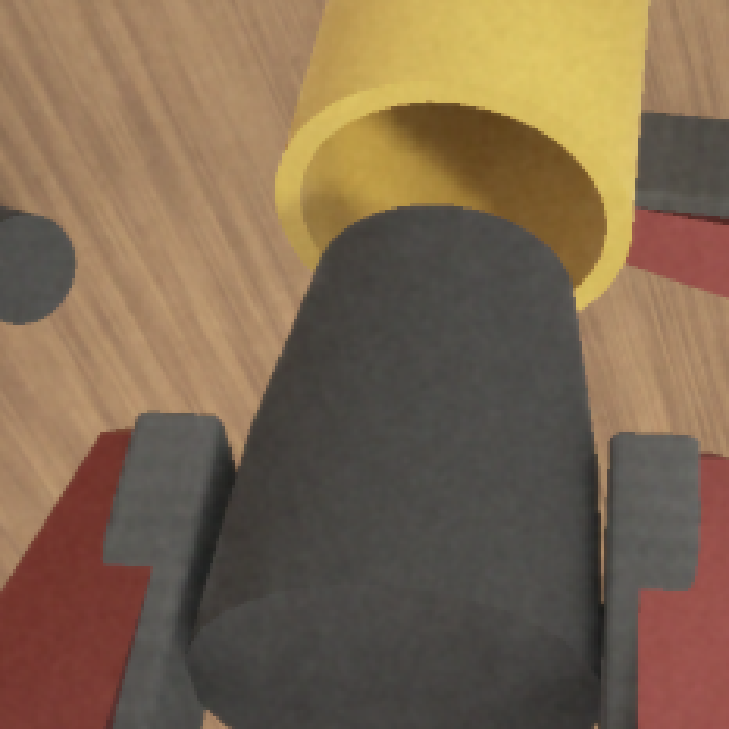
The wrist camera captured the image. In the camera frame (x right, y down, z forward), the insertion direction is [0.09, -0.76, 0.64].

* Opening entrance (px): x=453, y=220
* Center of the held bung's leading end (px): x=444, y=296
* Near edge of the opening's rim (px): x=473, y=106
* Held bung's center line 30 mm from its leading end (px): x=407, y=592
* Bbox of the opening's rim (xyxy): [301, 103, 606, 320]
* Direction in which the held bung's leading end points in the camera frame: [0.05, -0.77, 0.64]
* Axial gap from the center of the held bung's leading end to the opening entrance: 0.0113 m
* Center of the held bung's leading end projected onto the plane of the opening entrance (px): x=460, y=206

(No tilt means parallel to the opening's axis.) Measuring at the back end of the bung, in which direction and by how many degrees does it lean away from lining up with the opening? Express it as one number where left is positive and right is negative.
-2°

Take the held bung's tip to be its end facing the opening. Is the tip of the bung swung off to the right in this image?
No.

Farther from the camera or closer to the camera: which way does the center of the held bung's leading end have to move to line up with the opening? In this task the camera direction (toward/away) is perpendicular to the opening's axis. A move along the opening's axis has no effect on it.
Farther

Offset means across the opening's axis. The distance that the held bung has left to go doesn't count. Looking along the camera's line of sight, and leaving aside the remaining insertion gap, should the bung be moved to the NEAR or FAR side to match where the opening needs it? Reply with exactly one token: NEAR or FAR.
FAR
